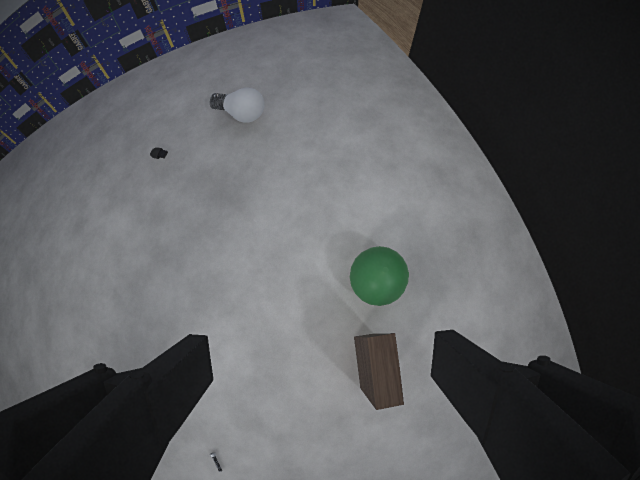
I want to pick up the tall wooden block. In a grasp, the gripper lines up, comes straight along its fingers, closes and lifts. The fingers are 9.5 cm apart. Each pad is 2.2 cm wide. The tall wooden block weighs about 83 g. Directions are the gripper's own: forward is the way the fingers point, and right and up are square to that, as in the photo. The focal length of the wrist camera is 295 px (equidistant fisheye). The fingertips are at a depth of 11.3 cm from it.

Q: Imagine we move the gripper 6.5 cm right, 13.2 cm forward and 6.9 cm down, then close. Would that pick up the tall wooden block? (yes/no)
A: yes

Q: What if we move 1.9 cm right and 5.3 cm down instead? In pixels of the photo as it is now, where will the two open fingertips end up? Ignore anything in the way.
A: (265, 454) and (454, 440)

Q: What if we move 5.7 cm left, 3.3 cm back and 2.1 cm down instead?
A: (79, 412) and (296, 454)
